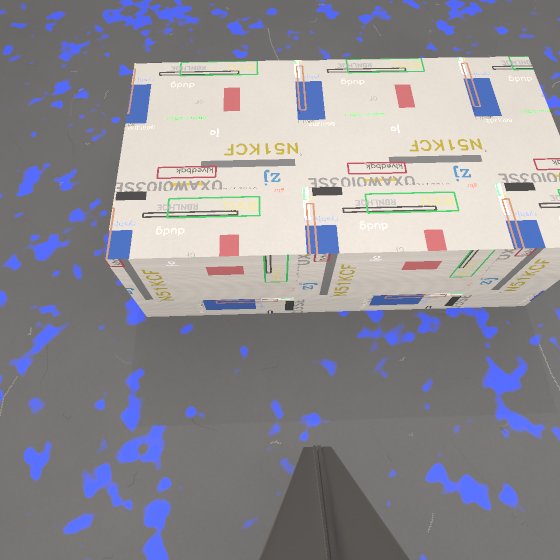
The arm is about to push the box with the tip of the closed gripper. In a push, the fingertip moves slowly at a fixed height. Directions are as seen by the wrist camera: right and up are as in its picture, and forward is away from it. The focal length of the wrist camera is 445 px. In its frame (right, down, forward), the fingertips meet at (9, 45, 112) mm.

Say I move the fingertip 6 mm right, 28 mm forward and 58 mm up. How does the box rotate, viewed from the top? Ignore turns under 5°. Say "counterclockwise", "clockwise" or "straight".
straight

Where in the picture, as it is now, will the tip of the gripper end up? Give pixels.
(327, 239)

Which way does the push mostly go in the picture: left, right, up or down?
up

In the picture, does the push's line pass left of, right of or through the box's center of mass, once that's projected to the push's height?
Through it

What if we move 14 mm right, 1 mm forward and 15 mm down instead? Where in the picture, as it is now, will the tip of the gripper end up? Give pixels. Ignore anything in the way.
(371, 519)

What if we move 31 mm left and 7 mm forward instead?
(199, 449)

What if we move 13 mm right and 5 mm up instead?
(368, 441)
